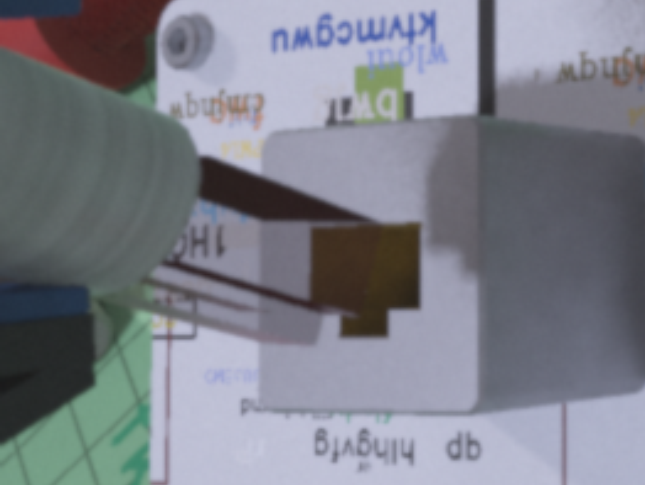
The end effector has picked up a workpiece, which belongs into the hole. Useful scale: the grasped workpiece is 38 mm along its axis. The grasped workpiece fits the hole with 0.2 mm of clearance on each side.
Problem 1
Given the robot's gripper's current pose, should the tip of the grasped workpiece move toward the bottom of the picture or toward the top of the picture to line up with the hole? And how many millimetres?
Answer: 0 mm

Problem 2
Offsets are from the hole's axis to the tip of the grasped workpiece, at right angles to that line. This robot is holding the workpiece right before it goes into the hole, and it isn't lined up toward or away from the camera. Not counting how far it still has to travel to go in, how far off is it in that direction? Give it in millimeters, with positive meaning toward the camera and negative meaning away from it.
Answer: +8 mm

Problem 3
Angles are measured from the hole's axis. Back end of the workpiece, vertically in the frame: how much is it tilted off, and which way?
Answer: 15.2°, up

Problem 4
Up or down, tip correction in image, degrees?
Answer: Up 15.2°

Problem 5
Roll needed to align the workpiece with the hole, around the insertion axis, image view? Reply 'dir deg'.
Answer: ccw 2.7
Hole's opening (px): [364, 267]
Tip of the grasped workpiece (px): [312, 268]
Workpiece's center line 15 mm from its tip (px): [122, 205]
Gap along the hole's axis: 13 mm
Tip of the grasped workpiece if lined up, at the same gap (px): [228, 267]
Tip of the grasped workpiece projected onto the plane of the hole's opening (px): [443, 267]
